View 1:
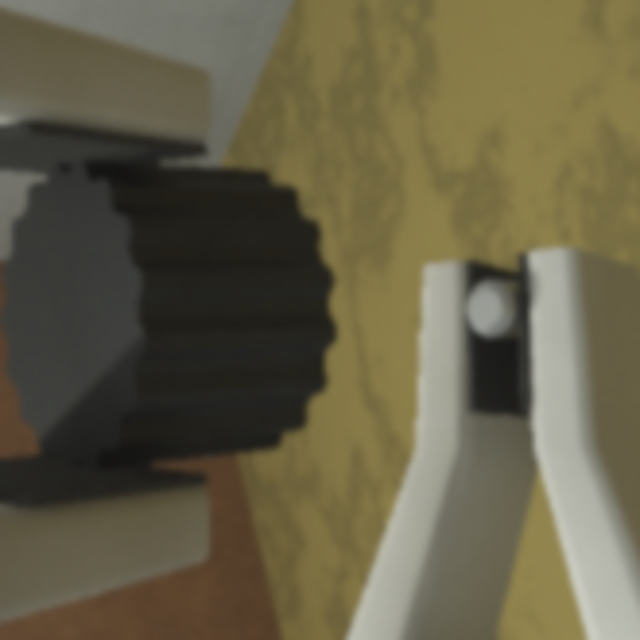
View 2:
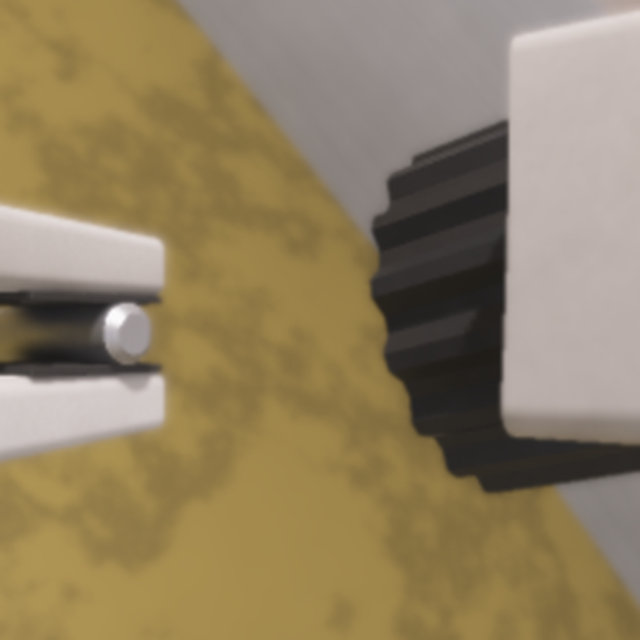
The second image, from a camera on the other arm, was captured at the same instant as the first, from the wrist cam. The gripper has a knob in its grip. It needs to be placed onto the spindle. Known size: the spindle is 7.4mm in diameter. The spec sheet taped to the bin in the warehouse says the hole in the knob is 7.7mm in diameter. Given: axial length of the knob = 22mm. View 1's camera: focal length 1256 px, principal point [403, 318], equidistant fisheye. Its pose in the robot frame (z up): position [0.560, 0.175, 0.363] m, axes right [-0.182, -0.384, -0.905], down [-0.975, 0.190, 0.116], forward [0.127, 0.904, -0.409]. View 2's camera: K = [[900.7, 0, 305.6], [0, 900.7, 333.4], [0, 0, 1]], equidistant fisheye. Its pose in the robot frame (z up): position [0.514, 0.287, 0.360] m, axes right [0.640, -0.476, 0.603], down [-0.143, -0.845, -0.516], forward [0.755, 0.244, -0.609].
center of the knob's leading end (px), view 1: [247, 310]
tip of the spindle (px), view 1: [486, 308]
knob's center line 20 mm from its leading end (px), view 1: [79, 316]
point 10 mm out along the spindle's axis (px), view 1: [445, 307]
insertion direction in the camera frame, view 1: [0.57, 0.00, 0.82]
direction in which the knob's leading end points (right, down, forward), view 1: [0.73, -0.03, 0.68]
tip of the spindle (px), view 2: [134, 333]
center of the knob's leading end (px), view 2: [478, 319]
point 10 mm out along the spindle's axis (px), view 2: [190, 333]
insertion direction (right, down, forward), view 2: [-0.76, 0.00, 0.65]
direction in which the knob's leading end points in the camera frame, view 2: [-0.74, 0.21, 0.64]
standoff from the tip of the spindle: 46.6 mm
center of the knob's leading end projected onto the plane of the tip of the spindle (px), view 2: [131, 323]
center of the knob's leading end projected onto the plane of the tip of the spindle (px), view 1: [478, 312]

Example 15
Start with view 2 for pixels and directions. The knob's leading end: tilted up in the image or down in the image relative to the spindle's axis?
down

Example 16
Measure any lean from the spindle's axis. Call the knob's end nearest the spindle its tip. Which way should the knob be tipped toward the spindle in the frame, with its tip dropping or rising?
rising

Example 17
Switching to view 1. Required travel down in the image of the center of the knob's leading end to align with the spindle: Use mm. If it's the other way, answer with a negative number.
-0.6

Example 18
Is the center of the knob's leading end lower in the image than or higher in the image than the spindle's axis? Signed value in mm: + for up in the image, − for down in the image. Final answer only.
-0.6
